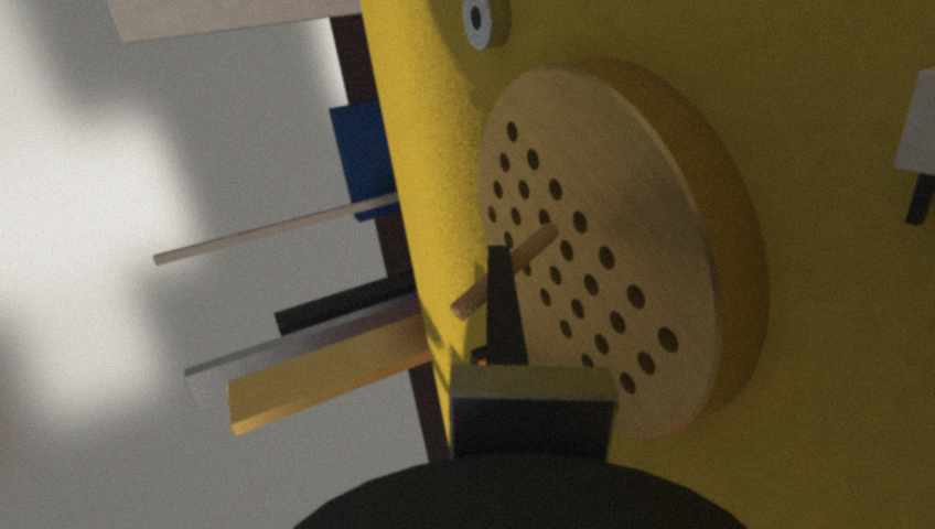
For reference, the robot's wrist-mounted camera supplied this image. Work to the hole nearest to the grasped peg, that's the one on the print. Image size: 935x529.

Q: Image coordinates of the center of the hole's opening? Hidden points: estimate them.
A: (579, 222)

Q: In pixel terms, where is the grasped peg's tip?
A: (554, 227)

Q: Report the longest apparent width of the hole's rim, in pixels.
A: 24

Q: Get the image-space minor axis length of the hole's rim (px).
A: 13

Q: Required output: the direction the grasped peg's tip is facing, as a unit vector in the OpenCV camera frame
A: [0.71, -0.60, 0.36]

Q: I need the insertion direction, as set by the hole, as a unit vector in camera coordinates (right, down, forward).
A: [0.89, -0.29, 0.35]

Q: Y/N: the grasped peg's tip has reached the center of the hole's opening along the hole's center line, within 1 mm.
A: no

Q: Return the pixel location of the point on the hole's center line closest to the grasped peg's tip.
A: (561, 228)

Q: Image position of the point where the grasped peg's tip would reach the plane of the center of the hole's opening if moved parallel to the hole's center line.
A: (573, 221)

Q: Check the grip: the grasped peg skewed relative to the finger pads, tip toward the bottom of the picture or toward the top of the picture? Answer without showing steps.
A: up

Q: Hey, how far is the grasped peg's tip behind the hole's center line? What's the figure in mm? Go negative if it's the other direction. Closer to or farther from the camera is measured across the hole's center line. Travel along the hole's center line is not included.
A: 4

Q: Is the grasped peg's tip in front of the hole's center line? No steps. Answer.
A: no

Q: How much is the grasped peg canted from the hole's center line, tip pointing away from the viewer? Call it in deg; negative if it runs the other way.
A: 3

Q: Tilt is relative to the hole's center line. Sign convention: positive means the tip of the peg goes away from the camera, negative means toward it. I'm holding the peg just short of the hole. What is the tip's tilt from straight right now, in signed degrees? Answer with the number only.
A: 3

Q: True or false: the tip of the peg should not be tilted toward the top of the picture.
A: True

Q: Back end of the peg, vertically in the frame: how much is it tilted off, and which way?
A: 20°, down
